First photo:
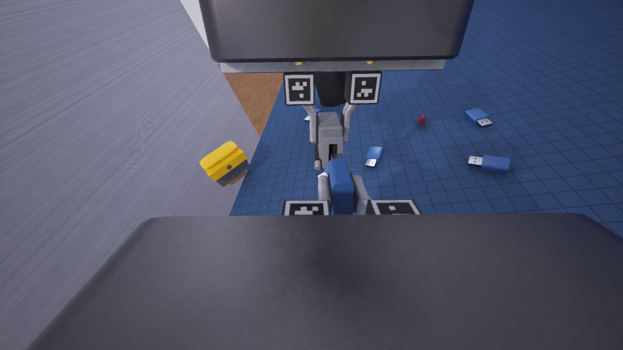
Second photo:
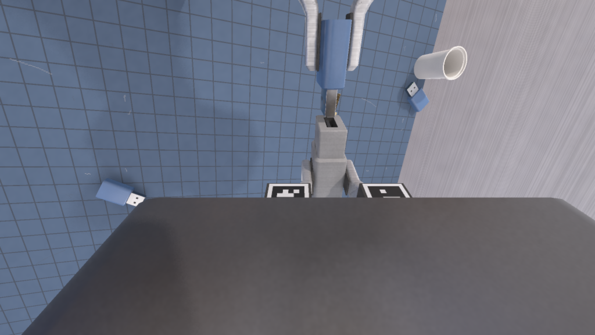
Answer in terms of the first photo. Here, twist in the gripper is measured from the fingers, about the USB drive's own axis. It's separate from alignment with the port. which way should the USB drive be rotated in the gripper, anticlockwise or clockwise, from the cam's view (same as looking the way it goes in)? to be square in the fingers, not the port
clockwise
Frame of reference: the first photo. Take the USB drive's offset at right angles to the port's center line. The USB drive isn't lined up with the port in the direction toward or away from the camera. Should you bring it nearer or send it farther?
Nearer
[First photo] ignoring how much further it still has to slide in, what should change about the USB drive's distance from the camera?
make it closer
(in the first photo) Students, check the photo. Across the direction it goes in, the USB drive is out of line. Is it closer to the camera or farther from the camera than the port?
Farther
